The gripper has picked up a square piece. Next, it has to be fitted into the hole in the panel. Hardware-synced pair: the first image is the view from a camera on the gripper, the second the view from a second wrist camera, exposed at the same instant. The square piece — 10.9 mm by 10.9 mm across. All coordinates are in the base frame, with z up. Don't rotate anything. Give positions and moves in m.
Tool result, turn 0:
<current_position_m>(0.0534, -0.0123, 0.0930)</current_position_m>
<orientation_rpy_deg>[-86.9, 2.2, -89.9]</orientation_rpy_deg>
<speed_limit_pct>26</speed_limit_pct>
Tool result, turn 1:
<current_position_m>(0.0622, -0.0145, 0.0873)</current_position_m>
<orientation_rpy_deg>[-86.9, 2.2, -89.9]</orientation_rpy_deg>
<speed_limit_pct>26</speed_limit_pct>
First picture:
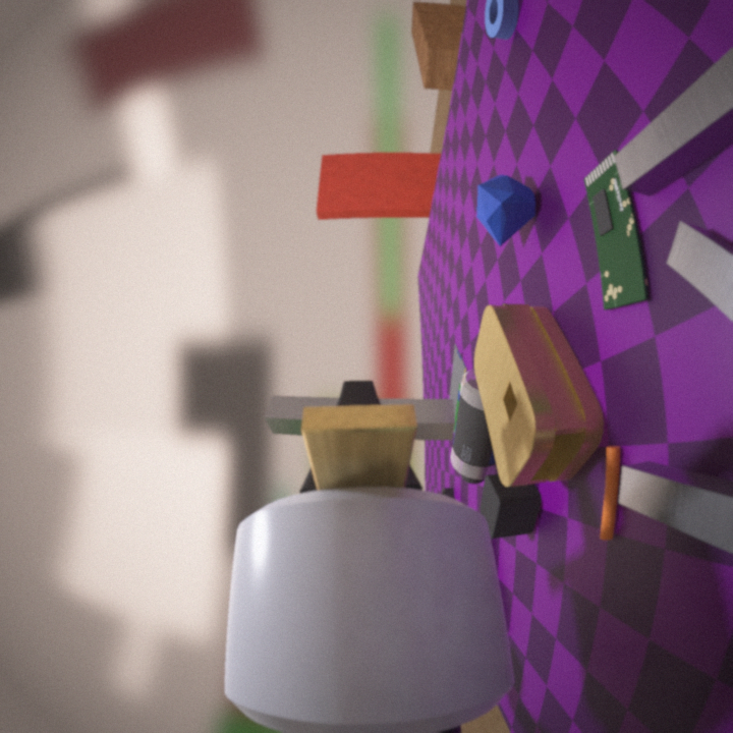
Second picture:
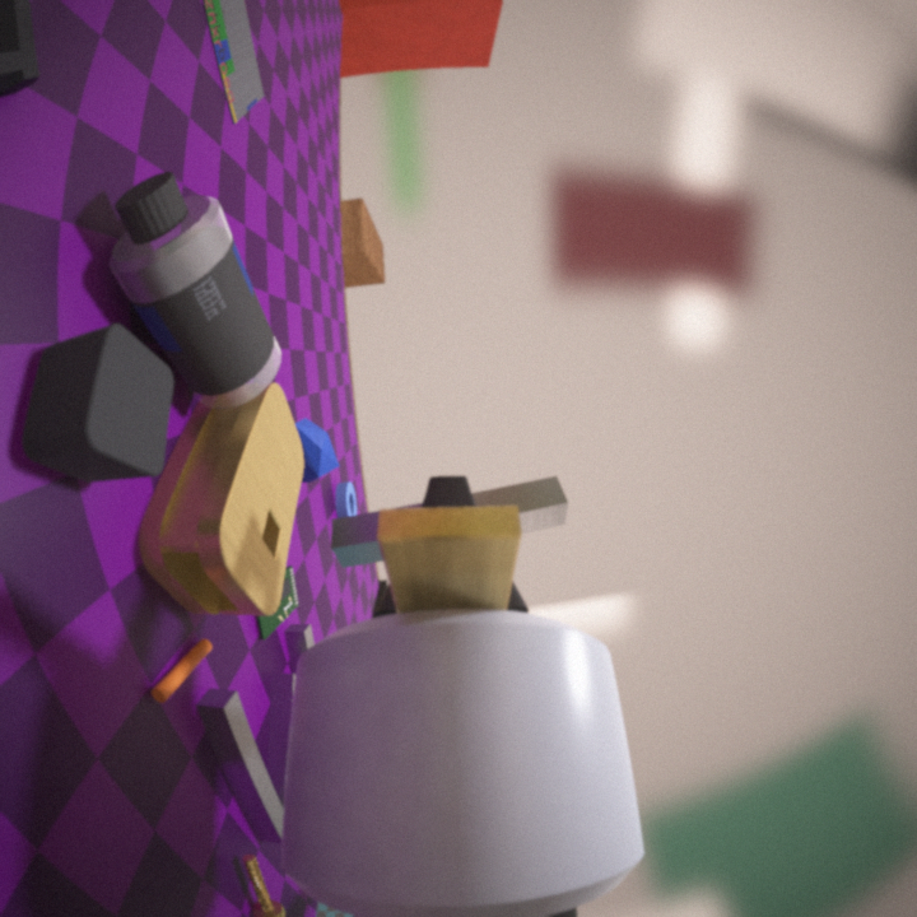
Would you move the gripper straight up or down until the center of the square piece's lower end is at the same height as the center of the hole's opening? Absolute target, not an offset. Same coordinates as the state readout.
(0.0622, -0.0145, 0.0639)
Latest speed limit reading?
26%
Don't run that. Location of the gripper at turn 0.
(0.0534, -0.0123, 0.0930)
